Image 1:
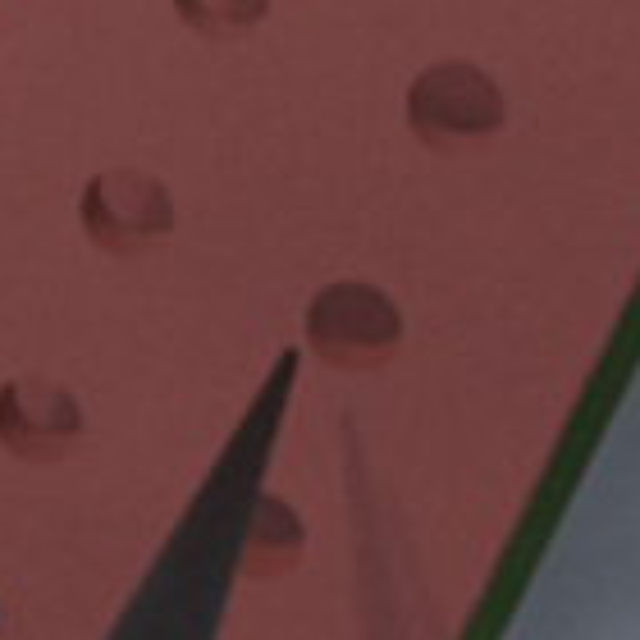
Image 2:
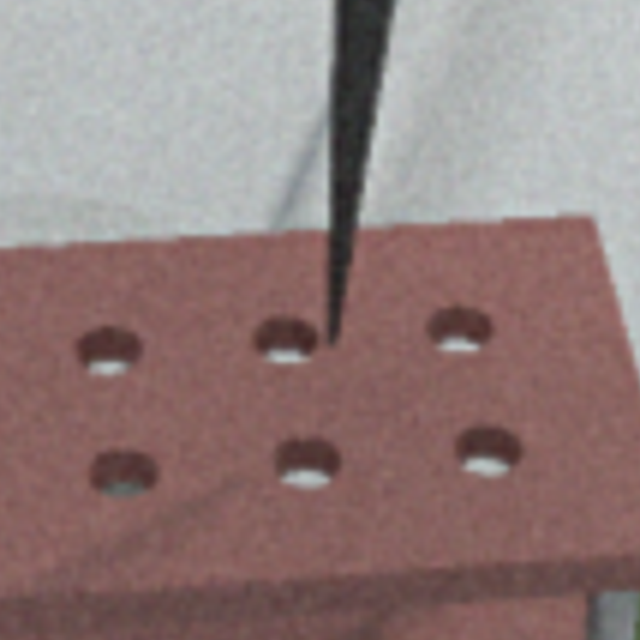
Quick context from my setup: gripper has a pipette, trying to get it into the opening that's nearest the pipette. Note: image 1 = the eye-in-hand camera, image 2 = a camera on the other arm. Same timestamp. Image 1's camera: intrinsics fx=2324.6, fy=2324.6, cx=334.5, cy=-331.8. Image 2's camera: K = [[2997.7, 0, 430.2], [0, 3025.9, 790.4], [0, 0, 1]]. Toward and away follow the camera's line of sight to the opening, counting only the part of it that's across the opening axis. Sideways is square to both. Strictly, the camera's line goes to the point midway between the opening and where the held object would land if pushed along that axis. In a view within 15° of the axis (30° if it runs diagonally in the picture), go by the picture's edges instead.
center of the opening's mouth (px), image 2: (307, 460)
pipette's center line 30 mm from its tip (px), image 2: (356, 77)
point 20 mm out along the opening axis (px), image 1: (289, 469)
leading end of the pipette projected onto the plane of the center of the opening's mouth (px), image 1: (330, 278)
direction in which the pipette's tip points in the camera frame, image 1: [0.17, -0.12, 0.98]
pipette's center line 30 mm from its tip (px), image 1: (182, 597)
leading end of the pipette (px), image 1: (291, 354)
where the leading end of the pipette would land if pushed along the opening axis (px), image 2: (328, 438)
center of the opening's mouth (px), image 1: (354, 327)
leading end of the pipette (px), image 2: (331, 343)
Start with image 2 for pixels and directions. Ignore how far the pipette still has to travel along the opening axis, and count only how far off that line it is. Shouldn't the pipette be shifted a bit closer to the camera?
Yes
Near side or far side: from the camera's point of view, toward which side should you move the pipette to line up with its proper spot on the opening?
Near side
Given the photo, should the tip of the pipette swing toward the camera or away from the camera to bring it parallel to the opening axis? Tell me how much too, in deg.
toward, 1 deg
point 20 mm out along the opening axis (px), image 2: (311, 296)
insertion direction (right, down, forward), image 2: [-0.05, 0.65, 0.76]
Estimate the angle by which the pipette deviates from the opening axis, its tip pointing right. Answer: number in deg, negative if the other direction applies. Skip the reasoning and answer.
-3
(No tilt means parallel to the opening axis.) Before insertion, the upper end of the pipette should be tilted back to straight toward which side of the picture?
Left
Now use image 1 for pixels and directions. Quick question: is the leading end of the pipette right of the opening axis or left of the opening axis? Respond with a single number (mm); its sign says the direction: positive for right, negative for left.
-2.9
